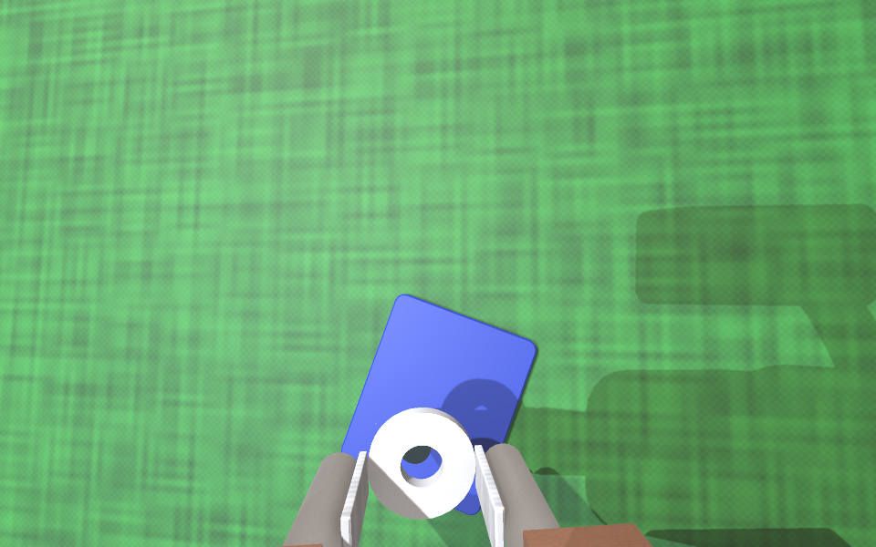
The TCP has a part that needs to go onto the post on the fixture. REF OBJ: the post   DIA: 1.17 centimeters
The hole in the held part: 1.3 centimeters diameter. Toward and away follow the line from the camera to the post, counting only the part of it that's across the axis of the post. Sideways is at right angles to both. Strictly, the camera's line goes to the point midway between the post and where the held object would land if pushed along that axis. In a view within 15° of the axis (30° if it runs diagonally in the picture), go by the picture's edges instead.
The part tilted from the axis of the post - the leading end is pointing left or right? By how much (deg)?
Left, 12.7°
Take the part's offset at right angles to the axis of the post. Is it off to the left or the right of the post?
right
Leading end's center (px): (421, 458)
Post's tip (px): (414, 446)
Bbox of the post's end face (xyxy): [397, 428, 430, 463]
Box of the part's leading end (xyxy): [369, 407, 473, 509]
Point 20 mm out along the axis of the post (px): (400, 469)
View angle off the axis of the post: 21.8°
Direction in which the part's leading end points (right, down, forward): [-0.05, -0.03, 1.00]
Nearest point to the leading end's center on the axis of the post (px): (407, 457)
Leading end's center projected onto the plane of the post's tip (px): (427, 447)
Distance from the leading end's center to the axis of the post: 5 mm
